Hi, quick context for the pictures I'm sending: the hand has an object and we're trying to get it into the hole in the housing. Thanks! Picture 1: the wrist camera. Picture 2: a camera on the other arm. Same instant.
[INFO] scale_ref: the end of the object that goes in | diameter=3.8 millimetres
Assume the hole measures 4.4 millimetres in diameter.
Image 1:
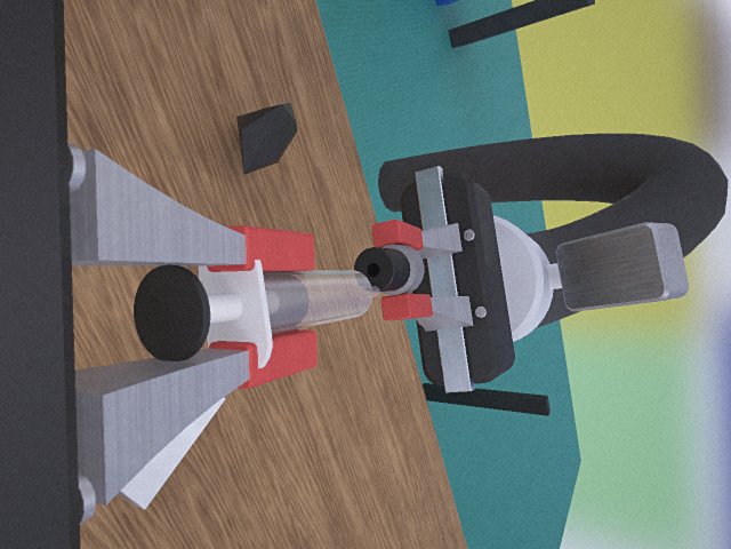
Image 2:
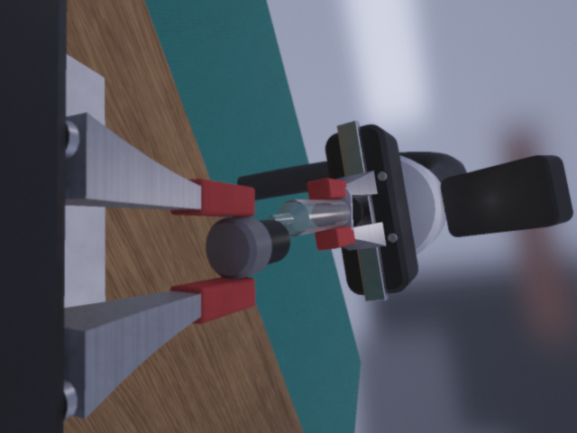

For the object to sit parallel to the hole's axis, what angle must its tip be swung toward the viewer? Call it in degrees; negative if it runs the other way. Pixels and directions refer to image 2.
0
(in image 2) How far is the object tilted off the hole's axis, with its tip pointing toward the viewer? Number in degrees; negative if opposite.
0
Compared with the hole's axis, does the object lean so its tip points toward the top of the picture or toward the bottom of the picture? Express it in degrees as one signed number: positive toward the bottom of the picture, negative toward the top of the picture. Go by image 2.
0
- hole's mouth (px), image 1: (373, 269)
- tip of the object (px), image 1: (375, 291)
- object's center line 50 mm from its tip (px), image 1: (274, 302)
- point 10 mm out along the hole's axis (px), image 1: (358, 269)
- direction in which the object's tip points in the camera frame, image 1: [0.44, -0.03, 0.90]
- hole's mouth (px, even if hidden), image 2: (271, 240)
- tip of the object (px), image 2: (271, 220)
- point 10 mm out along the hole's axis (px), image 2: (286, 238)
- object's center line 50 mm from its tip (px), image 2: (327, 214)
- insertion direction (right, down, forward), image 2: [-0.45, 0.05, -0.89]
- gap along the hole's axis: 0.6 mm
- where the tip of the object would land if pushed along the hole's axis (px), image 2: (270, 220)
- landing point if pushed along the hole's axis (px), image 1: (376, 291)
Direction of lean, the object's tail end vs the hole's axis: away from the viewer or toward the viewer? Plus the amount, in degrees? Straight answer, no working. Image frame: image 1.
0°
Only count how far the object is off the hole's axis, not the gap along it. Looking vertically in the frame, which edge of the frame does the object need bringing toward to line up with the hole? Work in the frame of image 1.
The top edge
